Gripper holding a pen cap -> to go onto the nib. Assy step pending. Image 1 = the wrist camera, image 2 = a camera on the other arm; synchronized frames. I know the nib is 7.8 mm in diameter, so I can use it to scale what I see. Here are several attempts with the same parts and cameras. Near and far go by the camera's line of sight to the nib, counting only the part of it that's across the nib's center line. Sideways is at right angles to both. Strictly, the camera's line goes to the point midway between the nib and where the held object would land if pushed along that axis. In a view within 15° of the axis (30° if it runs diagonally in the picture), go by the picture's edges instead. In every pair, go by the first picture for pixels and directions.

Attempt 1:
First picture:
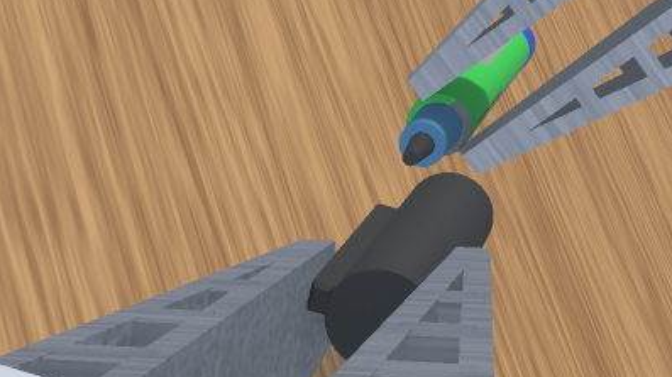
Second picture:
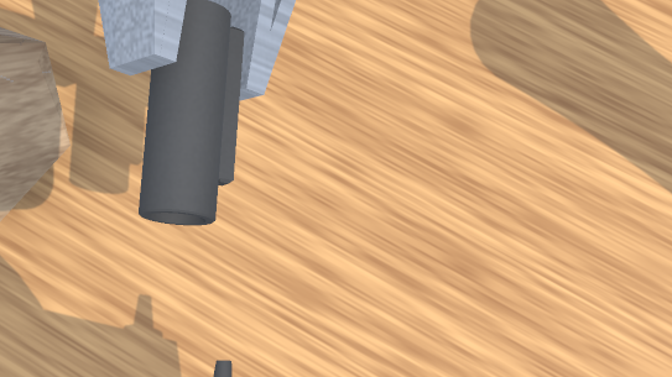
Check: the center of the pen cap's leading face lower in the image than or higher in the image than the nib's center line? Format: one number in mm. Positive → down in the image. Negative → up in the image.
1

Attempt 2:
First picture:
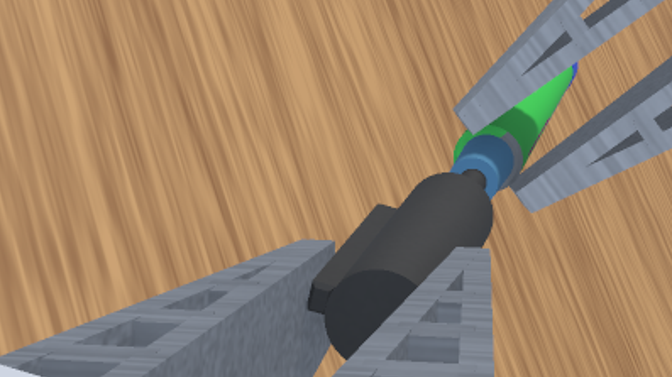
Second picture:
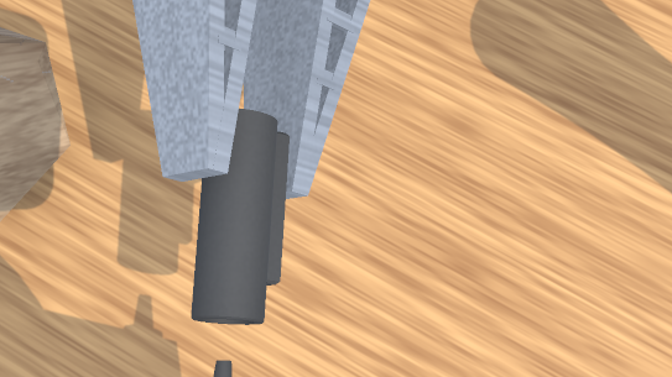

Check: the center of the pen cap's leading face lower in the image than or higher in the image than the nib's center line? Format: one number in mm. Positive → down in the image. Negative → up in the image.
0

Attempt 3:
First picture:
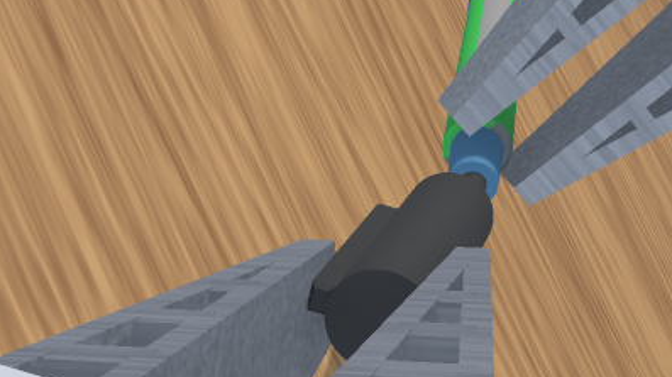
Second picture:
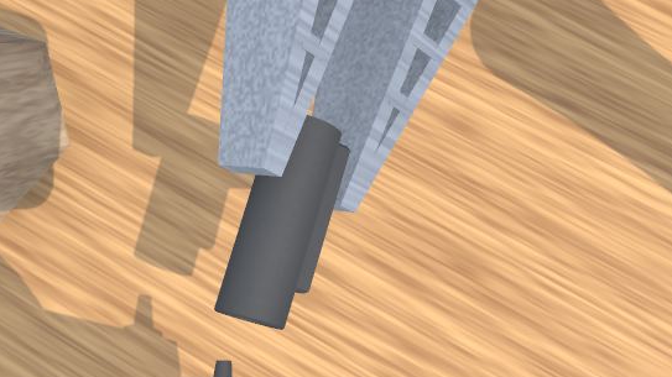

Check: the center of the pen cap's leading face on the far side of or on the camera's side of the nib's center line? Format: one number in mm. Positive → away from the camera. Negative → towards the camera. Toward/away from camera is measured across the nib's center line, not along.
-3

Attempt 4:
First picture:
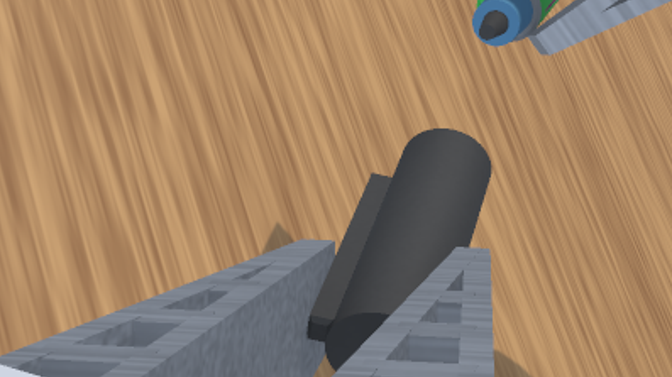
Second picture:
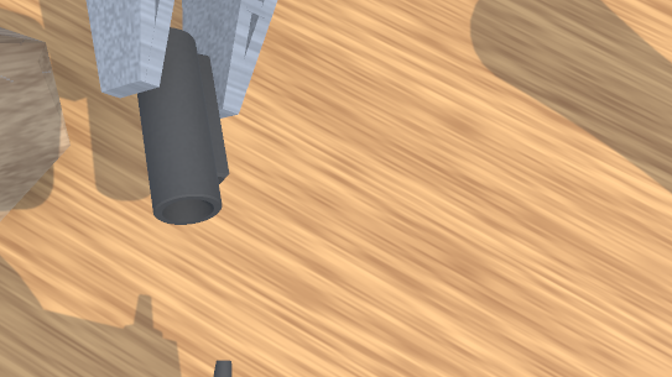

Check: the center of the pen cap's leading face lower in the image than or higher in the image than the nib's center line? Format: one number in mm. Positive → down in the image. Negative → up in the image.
12

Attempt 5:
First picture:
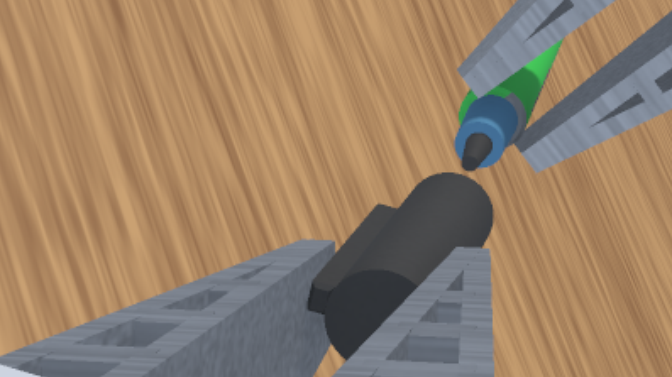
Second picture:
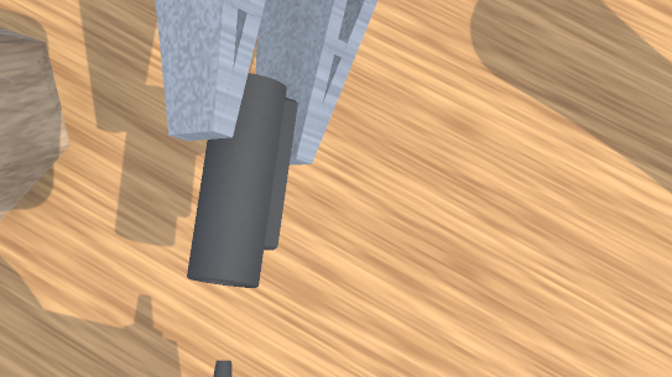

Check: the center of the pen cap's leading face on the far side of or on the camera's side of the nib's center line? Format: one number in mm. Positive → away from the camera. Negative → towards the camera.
2

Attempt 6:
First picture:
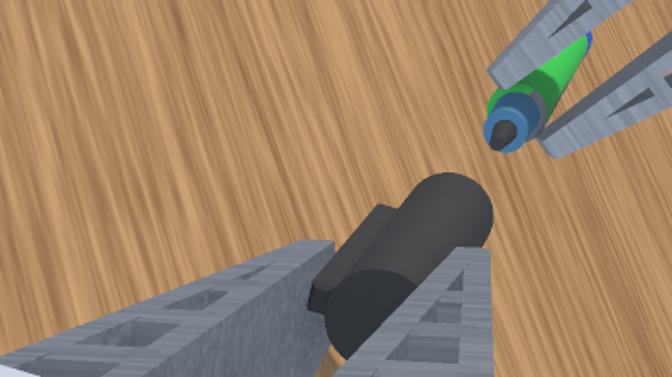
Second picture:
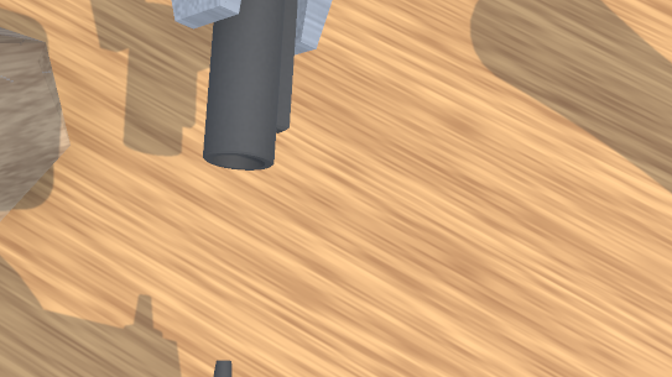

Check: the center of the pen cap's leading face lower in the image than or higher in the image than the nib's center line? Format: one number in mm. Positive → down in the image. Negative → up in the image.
0
